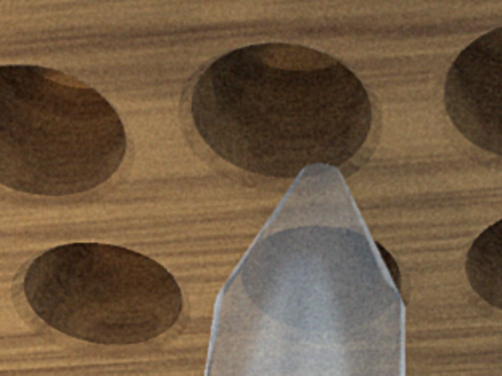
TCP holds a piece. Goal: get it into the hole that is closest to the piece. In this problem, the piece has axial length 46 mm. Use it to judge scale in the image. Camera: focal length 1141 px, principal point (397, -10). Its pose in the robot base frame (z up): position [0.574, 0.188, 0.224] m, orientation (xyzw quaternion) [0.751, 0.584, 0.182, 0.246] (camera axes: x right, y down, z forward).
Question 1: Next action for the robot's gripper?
Swing the piece's back end 7° nearer to the camera, pivoting on its leading end. Move the piece 5 mm to the left and 1 mm nearer to the camera. Then guide it straight in.

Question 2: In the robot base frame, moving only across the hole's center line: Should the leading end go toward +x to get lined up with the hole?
No

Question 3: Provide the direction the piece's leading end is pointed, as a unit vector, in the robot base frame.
[-0.12, 0.03, -0.99]

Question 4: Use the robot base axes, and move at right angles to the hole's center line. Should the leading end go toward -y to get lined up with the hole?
Yes

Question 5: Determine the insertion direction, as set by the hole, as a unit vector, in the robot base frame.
[0.00, 0.00, -1.00]

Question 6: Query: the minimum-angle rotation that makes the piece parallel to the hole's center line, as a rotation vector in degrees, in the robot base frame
[-2, -7, 0]

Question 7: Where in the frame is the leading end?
(320, 176)

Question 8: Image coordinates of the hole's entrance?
(280, 120)

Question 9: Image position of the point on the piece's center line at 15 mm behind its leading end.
(311, 301)

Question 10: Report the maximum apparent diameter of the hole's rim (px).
182

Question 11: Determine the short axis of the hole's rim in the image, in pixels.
134

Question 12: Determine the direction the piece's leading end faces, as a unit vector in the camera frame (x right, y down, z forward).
[0.01, -0.68, 0.74]

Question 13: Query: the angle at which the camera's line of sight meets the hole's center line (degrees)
43

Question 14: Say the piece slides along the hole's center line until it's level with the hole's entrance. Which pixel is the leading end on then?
(324, 134)

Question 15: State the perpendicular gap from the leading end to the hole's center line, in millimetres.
5
